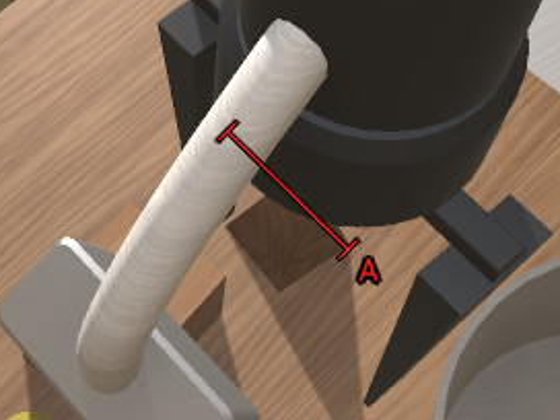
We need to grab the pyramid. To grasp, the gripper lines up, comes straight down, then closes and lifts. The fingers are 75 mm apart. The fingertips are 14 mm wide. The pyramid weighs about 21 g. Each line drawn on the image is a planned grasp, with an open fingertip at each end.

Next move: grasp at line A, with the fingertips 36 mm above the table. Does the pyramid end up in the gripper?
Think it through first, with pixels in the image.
Open fingertips: (227, 131) and (348, 249)
Way in: clear.
The fingers overlap it by 19 mm from their tips.
Width at the pads: 17 mm
Once gripped, the pads press on it about 15° from head-on.
Weight: about 21 g
Center of mass: (290, 220), 0 mm horizontally from the middle of where it's gripped
The pads can hold that.
Answer: Yes.
